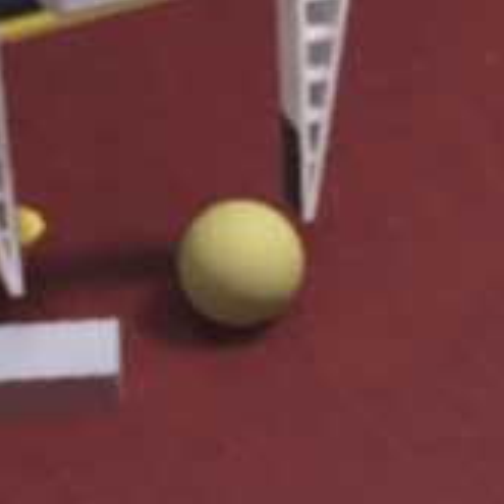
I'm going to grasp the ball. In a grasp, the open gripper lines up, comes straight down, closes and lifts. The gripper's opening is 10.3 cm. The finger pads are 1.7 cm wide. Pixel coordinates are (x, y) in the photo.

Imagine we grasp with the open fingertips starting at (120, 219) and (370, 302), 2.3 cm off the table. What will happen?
It's held firmly, and lifts cleanly.
